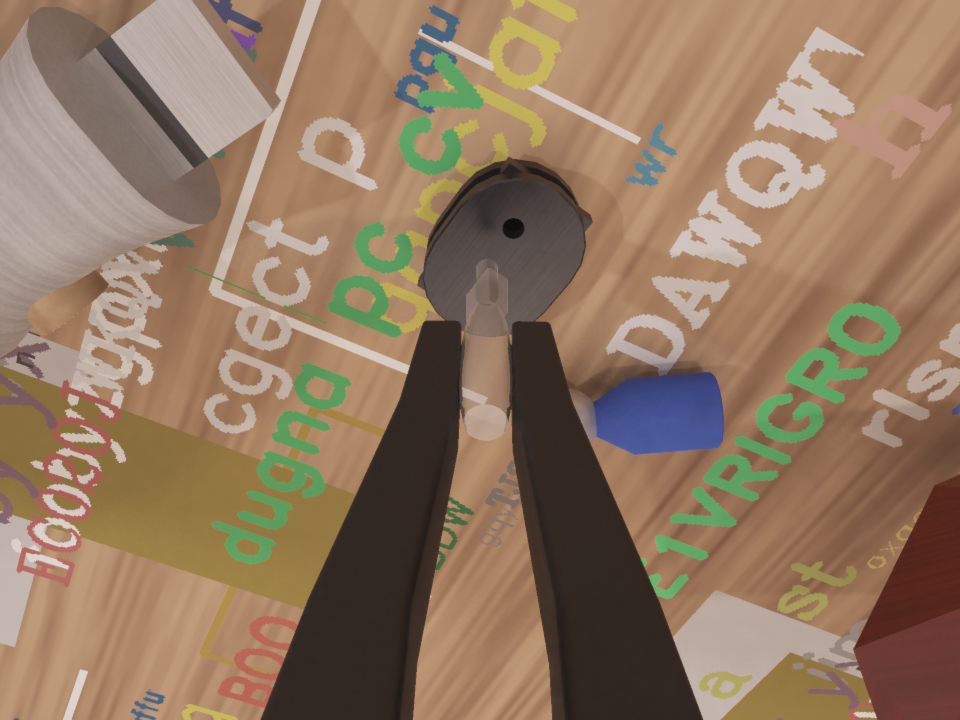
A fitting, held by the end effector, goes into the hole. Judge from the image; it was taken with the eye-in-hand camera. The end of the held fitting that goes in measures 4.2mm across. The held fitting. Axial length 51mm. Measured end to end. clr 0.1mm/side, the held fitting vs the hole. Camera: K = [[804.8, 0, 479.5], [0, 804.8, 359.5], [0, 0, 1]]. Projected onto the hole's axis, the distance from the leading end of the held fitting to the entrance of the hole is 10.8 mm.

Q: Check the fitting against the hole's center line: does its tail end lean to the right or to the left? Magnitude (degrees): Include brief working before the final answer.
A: Tip at (487, 268)
50 mm back along its center line: (485, 419)
If it were straight, that would be at (485, 419)
The difference has a component of 0.0 px to the right
At about 7.12 px/mm, that's 0.0 / 7.12 = 0.0 mm
Its tail end leans asin(0.0 / 50) = 0° that way
Answer: 0°
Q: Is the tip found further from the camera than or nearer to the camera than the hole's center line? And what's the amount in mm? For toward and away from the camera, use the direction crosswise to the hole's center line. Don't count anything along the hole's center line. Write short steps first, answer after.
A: Tip at (487, 268), hole at (513, 228)
Gap along the axis ≈ 10.8 mm
Pushed straight in, it lands at (487, 246)
Its miss has a component of 16.9 px further from the camera
Scale that way ≈ 4.58 px/mm
Offset = 16.9 / 4.58 = 3.7 mm
Answer: further, 3.7 mm
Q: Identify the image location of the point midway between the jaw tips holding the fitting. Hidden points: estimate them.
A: (486, 351)
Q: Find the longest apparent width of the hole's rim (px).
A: 22 px
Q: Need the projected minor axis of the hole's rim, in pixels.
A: 21 px
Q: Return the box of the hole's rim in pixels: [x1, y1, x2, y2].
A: [502, 218, 524, 238]
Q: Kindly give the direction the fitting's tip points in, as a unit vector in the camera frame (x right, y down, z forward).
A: [0.01, -0.52, 0.85]
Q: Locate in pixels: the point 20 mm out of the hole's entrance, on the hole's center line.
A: (516, 270)
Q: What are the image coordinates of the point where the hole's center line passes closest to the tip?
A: (514, 250)
